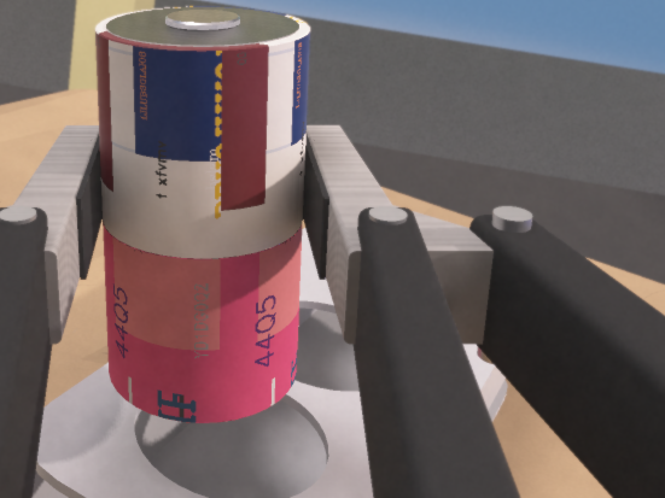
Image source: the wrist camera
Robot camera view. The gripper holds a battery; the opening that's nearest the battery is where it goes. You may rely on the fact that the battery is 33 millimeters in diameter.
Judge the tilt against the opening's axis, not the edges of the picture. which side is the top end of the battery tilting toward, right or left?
left

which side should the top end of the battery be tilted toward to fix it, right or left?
right

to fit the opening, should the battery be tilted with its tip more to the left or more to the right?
left

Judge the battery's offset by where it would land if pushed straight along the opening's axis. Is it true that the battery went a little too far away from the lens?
No

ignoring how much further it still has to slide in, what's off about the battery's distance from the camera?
it's too close

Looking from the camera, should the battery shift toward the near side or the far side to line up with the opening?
Far side

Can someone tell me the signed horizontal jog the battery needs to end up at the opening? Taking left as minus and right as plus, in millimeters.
+7.1 mm
